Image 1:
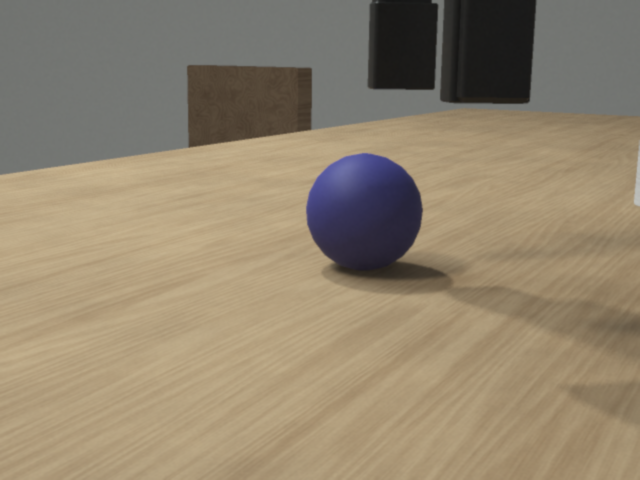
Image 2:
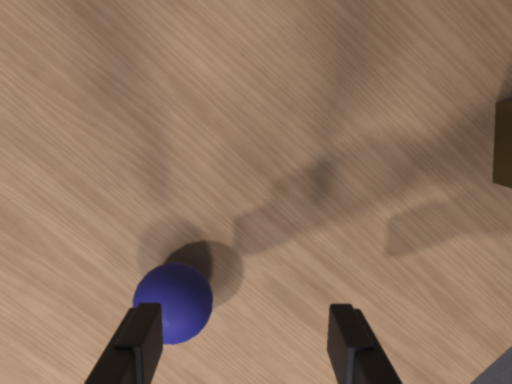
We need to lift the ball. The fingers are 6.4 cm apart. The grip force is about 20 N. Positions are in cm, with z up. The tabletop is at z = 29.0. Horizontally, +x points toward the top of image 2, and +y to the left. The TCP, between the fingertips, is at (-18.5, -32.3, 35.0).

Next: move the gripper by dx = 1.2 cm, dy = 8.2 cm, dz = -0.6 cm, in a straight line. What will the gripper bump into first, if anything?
Nothing

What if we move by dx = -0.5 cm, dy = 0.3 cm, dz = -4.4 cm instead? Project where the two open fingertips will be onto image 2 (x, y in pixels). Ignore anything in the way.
(176, 286) and (303, 287)
